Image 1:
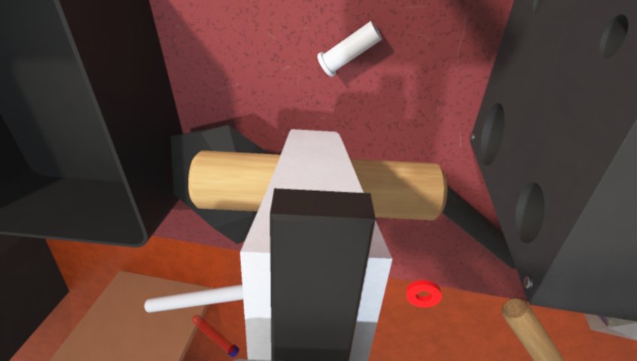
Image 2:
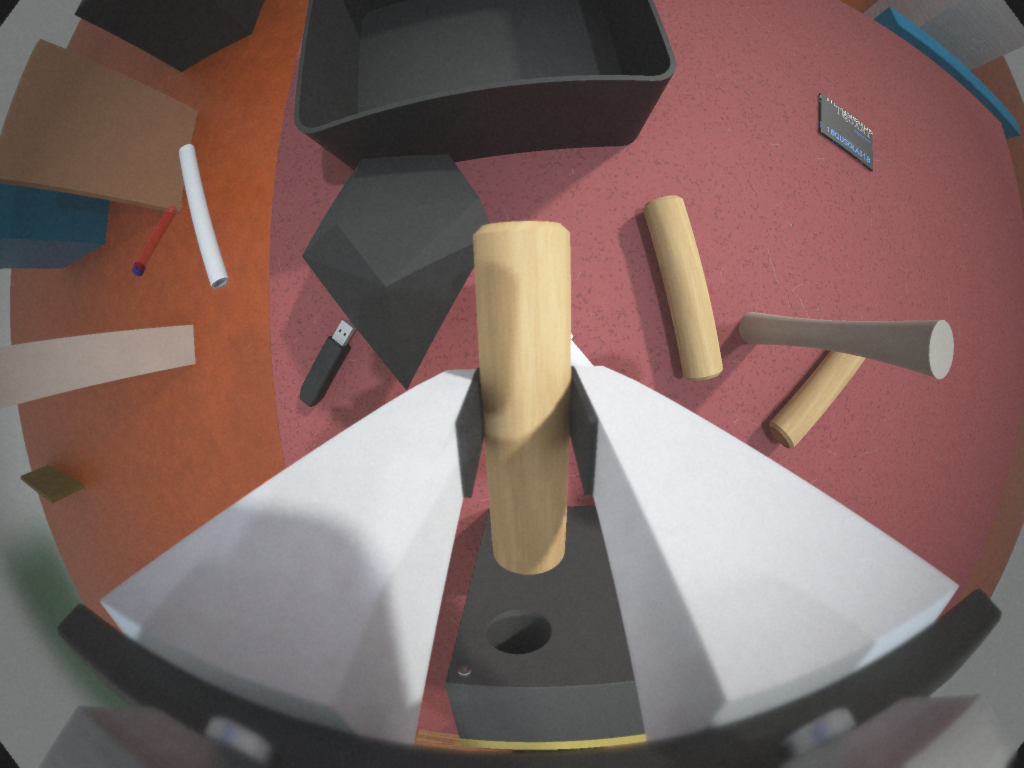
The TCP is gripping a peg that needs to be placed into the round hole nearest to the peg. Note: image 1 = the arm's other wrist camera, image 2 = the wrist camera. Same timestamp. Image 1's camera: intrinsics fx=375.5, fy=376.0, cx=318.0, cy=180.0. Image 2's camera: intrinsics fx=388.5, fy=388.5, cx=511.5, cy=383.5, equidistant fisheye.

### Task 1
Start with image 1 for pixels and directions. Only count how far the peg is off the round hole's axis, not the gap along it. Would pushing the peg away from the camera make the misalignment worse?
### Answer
No
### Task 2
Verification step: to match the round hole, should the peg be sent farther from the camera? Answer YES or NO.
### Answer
YES
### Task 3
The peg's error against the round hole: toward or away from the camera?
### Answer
Toward
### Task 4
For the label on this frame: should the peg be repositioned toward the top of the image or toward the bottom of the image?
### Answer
Bottom
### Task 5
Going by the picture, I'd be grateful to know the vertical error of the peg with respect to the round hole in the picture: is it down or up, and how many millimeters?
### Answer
Up, 3 mm
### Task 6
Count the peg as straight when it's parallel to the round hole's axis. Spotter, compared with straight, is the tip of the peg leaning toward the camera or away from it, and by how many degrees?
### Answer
Away from the camera, 7.7°
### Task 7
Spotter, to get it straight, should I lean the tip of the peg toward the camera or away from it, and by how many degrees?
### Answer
Toward the camera, 7.7°
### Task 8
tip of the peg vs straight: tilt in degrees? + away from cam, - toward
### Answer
+7.7°
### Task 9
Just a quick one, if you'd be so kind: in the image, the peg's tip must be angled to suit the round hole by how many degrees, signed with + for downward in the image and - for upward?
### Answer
+4.4°
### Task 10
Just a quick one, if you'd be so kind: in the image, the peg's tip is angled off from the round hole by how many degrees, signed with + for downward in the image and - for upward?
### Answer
-4.4°
